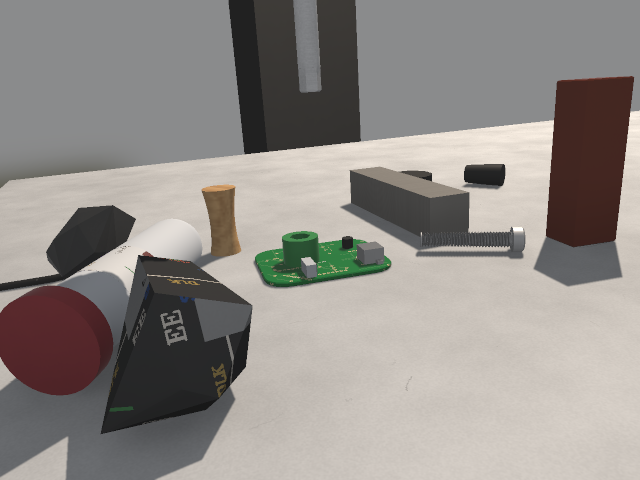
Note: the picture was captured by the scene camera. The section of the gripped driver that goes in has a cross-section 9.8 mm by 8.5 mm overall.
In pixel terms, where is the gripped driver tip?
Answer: (310,91)
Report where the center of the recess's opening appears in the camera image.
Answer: (299,236)
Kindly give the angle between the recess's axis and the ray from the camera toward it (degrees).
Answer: 74
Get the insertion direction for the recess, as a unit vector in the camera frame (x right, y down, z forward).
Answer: [0.06, 0.95, 0.29]
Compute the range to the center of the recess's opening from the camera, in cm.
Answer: 24.3 cm
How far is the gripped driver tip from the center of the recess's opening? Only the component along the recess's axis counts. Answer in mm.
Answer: 66.3 mm
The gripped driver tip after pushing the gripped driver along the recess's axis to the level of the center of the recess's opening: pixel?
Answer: (319,234)
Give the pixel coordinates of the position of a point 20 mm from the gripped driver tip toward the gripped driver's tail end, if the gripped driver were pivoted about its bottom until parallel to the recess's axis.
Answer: (307,44)
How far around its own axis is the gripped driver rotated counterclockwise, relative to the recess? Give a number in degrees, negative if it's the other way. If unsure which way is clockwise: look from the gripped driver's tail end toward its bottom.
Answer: -5
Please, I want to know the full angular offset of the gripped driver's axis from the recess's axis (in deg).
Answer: 0
